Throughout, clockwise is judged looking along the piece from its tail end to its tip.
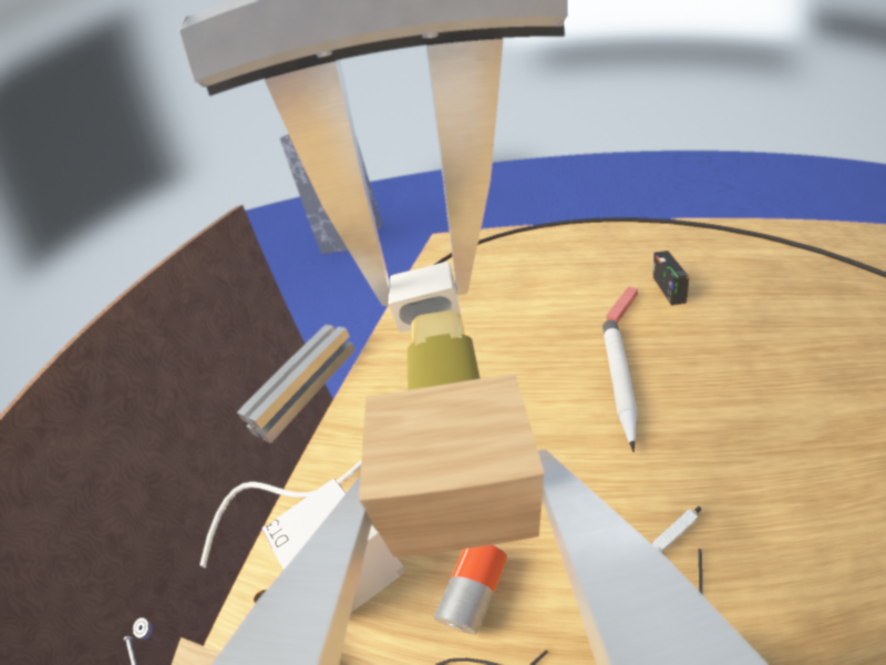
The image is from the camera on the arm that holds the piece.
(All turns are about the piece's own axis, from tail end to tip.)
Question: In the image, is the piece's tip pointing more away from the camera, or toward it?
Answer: away
